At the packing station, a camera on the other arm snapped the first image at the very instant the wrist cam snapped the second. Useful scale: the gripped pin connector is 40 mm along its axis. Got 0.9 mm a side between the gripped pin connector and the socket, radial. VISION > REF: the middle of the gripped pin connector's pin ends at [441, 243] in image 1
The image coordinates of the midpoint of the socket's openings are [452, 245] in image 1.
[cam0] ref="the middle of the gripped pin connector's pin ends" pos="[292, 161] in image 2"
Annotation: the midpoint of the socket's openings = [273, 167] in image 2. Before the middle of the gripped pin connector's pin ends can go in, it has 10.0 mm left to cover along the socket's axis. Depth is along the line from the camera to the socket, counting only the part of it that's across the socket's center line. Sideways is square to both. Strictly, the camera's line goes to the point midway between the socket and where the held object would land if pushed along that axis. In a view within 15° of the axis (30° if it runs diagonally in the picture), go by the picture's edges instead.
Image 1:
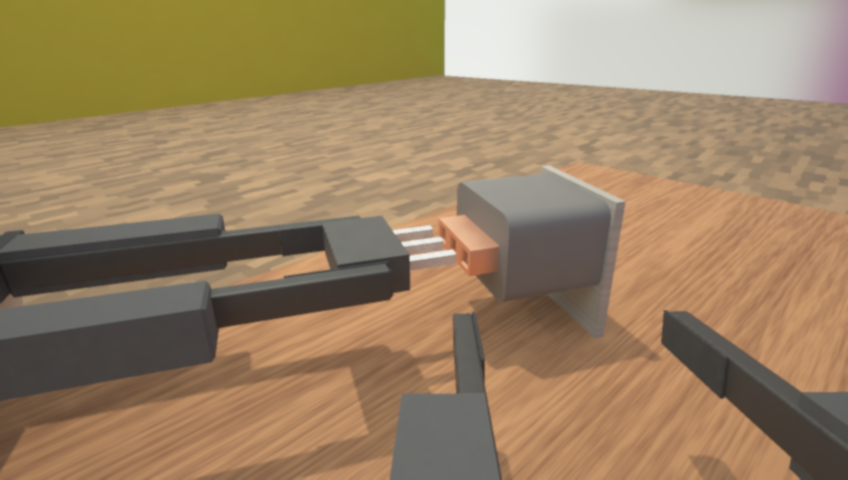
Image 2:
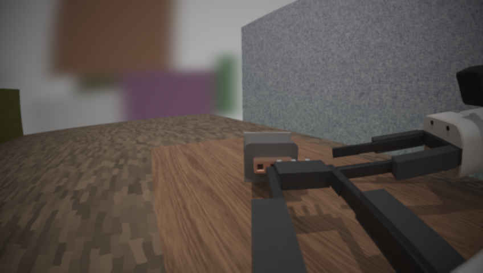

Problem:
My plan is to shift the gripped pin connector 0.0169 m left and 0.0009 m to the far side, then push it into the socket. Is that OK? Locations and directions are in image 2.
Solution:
Yes. It's already straight, so go ahead.
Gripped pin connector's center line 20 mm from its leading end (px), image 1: [388, 251]
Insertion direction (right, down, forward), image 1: [0.95, -0.13, 0.27]
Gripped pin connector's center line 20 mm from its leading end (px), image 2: [298, 169]
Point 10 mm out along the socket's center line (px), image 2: [275, 171]
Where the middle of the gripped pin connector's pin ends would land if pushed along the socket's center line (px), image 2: [290, 157]
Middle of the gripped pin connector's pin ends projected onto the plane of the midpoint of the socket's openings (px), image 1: [467, 239]
